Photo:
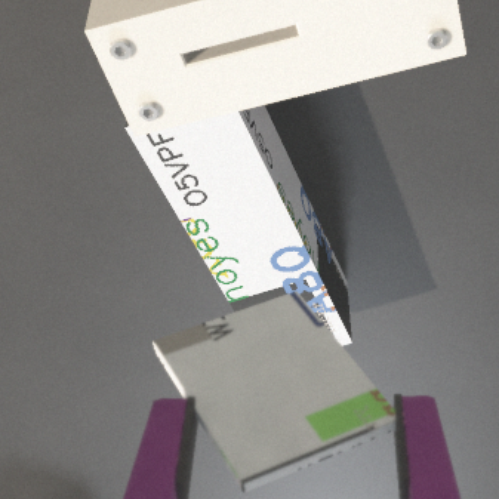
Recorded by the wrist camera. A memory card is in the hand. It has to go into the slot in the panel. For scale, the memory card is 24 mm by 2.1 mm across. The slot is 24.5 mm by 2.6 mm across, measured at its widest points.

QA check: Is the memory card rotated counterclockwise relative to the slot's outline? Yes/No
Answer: No

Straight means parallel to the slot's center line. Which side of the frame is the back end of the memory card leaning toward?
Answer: Right

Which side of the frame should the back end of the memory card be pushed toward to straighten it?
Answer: Left

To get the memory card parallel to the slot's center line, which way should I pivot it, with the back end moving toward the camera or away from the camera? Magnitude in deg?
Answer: Away, 6°

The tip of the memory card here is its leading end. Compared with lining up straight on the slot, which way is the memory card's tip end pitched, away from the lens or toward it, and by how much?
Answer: Away from the lens, 6°

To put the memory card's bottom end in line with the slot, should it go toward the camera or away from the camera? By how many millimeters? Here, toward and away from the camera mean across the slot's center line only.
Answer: Away, 0.4 mm

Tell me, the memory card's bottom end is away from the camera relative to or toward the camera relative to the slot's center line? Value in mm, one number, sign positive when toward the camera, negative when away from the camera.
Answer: 0.4
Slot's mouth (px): (240, 45)
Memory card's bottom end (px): (226, 319)
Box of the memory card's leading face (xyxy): [152, 290, 296, 350]
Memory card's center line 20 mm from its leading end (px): (284, 400)
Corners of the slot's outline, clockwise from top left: (182, 54), (295, 25), (299, 36), (186, 65)
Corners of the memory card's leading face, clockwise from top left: (152, 340), (296, 290), (296, 300), (154, 350)
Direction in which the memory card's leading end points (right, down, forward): [-0.49, -0.61, 0.62]
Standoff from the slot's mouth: 81.8 mm
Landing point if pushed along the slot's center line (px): (235, 43)
